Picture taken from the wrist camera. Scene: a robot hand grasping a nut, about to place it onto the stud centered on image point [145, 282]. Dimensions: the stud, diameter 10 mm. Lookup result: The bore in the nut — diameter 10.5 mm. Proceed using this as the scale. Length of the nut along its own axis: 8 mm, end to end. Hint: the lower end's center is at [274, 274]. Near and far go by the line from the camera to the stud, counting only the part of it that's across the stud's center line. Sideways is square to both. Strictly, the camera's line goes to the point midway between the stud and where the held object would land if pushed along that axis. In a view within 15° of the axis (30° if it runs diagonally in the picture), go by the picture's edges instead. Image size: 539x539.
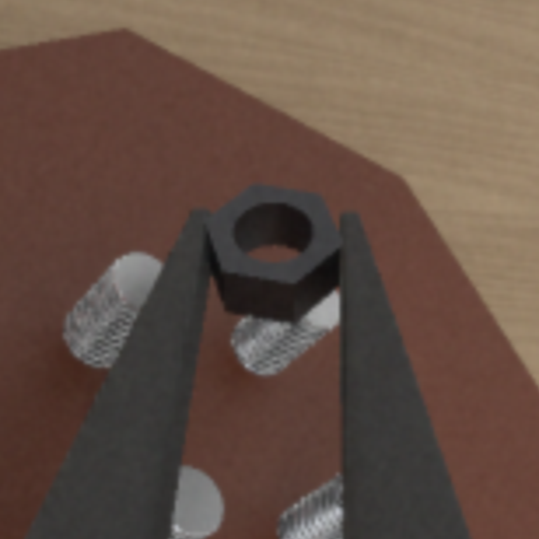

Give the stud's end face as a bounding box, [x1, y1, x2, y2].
[114, 251, 176, 313]
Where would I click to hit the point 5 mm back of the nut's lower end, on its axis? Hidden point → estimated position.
[273, 249]
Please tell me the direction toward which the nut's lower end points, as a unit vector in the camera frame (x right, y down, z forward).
[-0.02, 0.67, 0.74]
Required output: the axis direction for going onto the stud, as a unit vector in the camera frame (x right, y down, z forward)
[-0.56, 0.50, 0.66]
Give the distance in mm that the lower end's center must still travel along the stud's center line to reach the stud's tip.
10.4 mm
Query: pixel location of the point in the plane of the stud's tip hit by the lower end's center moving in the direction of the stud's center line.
[234, 311]
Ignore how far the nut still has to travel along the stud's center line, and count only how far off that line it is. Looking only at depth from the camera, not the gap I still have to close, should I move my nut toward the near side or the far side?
Toward the near side.
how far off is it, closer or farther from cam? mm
farther, 8.1 mm
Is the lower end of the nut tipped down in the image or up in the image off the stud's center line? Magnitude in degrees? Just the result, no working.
30° down
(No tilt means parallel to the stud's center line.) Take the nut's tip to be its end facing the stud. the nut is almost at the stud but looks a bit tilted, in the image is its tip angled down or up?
its tip is angled down.
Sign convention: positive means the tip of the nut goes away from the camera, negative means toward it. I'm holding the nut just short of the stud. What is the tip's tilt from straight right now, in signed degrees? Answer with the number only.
15
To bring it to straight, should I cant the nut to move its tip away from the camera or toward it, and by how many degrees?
Tip toward the camera, 15°
